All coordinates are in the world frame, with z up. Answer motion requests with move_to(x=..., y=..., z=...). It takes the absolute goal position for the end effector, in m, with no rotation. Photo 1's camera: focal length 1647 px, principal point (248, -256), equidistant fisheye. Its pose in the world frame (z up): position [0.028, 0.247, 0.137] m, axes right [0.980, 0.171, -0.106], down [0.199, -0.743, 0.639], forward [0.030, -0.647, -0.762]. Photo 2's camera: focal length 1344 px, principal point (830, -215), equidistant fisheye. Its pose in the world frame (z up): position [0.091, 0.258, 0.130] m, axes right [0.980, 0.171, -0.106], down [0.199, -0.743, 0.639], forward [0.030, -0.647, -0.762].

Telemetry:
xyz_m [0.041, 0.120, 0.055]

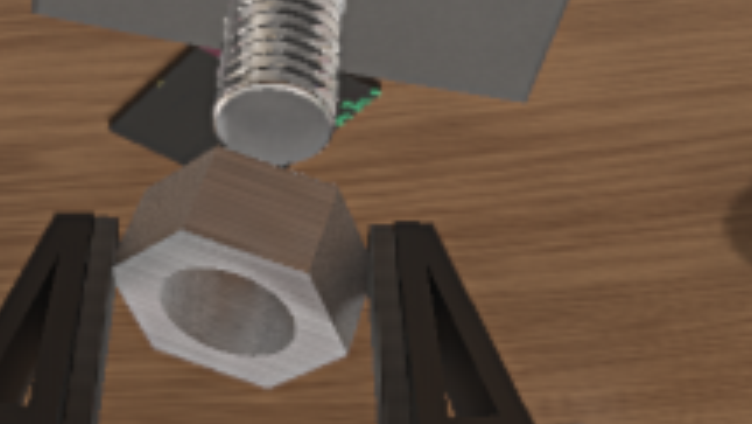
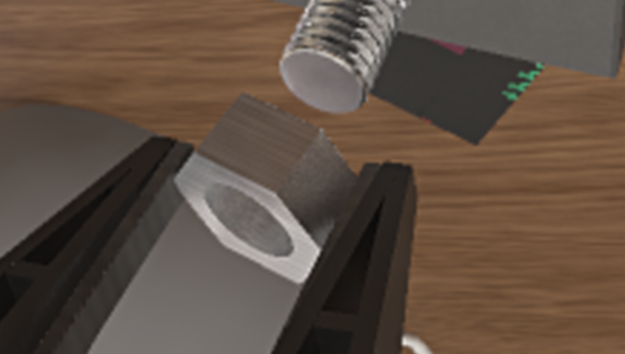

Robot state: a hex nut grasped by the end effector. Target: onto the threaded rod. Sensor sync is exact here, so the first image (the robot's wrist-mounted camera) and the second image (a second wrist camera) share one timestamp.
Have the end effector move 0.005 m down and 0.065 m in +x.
move_to(x=0.106, y=0.120, z=0.050)
